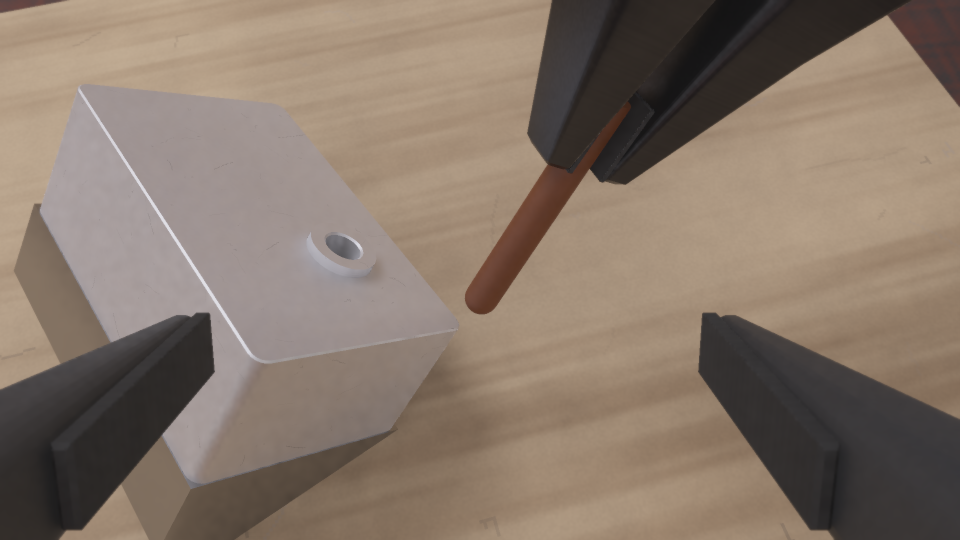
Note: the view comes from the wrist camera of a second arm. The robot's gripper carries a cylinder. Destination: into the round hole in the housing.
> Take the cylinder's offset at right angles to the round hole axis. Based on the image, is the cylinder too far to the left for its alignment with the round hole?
No
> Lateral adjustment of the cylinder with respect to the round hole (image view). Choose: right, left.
Left
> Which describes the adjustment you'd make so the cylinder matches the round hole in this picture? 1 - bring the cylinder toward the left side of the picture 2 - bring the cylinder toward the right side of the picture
1
